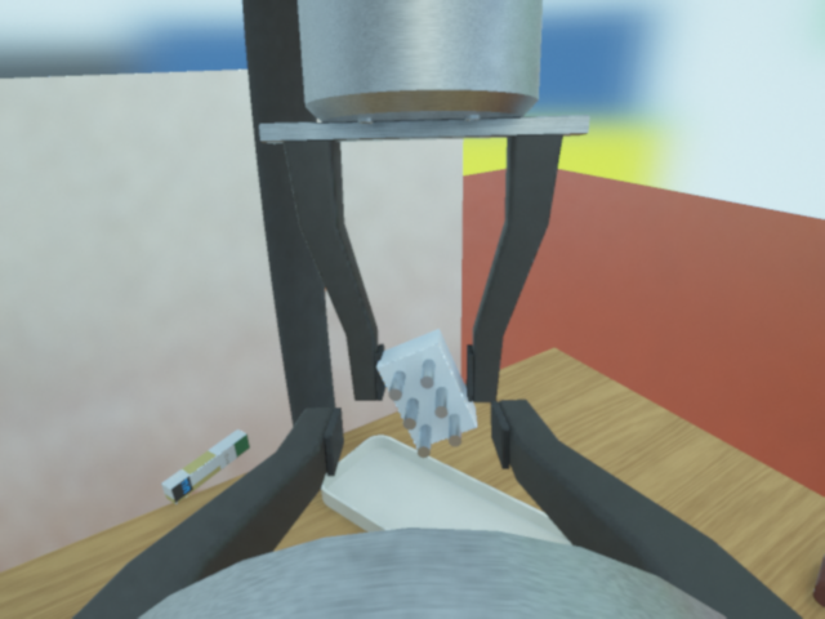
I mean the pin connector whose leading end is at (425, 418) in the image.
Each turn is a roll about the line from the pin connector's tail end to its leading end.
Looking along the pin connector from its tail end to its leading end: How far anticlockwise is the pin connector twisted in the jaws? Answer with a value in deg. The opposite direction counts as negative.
-23
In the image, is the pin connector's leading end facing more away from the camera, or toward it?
toward
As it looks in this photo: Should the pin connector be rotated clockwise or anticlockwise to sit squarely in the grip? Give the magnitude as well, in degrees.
clockwise, 23°
